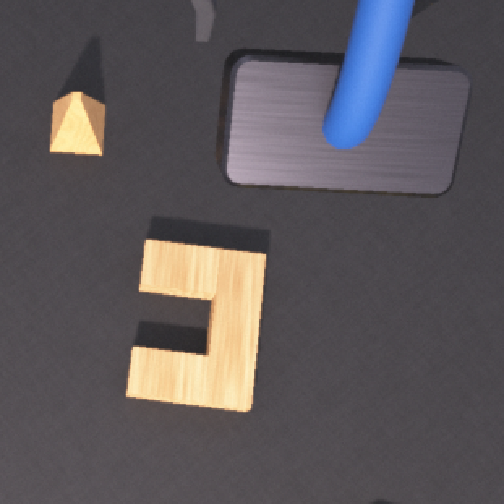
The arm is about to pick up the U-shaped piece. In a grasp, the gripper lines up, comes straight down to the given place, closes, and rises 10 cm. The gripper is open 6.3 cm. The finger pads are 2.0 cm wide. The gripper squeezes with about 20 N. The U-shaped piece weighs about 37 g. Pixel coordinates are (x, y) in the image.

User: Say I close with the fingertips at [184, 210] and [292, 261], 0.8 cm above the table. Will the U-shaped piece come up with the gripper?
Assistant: No.
